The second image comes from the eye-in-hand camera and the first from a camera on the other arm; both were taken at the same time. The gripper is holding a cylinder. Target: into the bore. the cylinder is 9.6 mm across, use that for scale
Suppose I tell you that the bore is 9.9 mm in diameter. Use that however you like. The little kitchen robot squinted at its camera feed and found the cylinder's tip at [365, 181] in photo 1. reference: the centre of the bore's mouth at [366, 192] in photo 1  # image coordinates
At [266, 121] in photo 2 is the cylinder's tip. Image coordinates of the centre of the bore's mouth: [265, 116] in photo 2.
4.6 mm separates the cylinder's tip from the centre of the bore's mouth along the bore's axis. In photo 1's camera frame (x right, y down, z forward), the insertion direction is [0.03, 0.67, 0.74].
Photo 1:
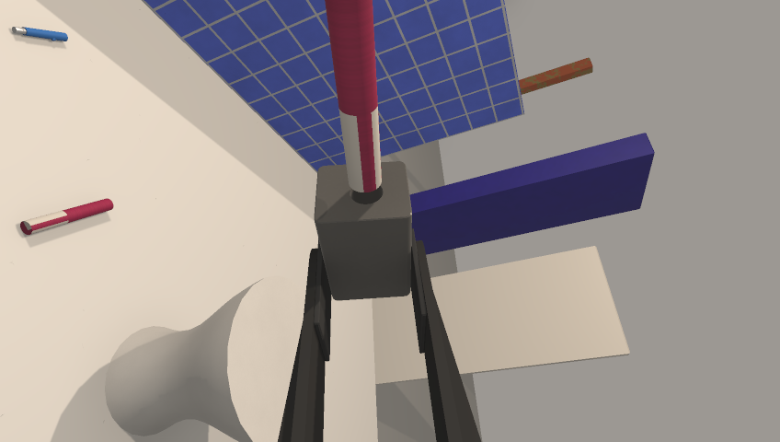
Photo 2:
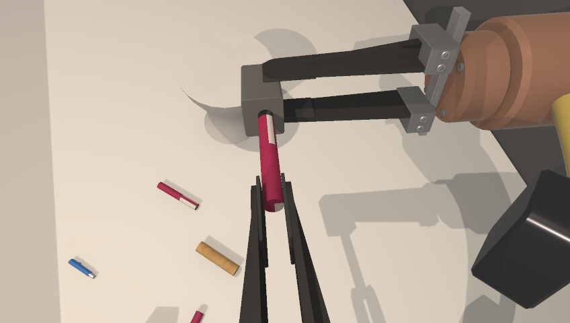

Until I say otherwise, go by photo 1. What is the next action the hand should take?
It's lined up and straight, so push it straight in.
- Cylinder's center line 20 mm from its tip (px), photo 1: [359, 122]
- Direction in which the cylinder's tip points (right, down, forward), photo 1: [0.02, 0.67, 0.74]
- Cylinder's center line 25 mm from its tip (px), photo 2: [268, 149]
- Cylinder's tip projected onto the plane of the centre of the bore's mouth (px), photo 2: [265, 116]
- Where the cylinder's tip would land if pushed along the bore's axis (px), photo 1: [366, 192]
